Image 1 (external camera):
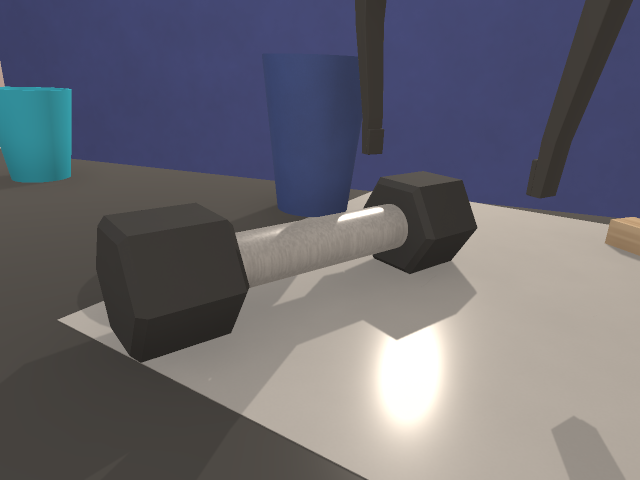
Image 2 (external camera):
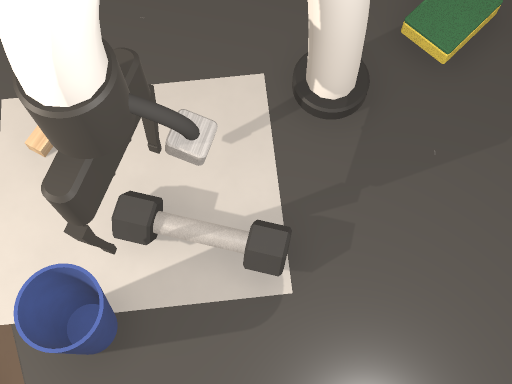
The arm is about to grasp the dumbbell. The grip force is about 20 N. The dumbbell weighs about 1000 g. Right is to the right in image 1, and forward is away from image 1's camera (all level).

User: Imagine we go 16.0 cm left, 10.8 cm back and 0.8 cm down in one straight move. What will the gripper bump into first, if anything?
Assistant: Nothing
